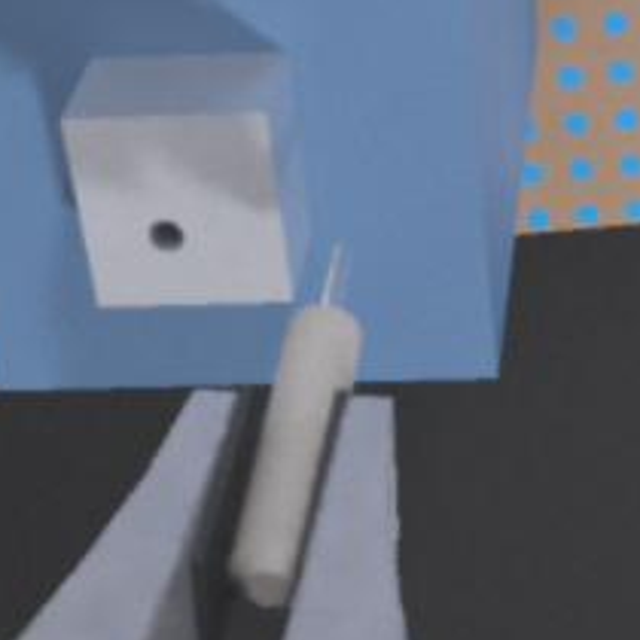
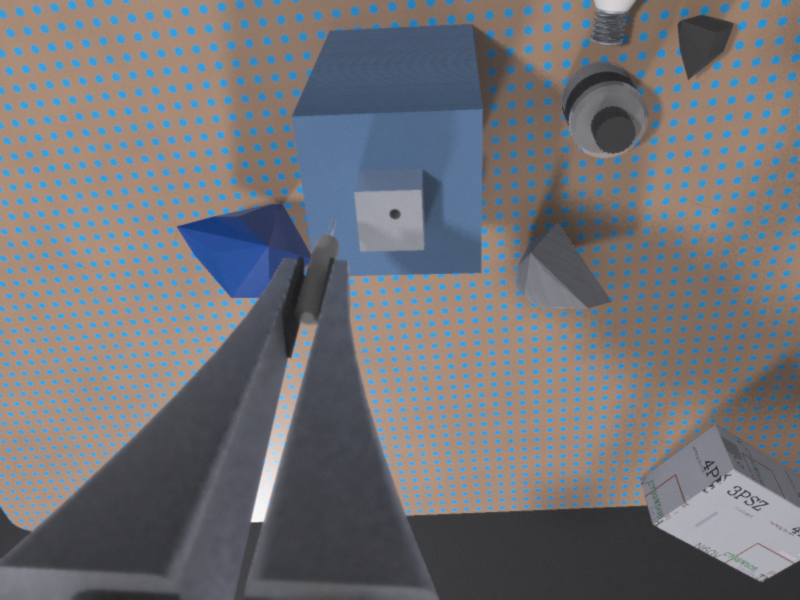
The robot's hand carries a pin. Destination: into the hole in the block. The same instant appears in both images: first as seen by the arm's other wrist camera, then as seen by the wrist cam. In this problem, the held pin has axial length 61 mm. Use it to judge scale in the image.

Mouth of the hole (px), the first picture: [166, 236]
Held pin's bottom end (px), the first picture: [346, 237]
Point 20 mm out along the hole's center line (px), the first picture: [130, 327]
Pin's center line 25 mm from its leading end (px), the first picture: [318, 363]
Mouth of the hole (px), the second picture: [395, 214]
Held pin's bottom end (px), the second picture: [334, 217]
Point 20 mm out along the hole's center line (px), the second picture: [391, 244]
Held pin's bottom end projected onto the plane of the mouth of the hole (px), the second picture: [335, 215]
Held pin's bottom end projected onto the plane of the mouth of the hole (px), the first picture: [348, 231]

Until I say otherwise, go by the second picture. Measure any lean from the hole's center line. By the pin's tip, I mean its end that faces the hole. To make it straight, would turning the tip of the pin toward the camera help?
Yes

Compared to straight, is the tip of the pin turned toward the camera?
No

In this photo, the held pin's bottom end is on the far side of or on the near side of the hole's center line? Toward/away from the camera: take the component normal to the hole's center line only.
Far side

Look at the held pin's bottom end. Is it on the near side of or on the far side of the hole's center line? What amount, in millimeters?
Far side, 4.7 mm

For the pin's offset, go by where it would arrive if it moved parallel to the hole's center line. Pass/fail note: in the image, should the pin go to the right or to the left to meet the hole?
To the right

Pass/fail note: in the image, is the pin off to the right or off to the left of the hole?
Off to the left
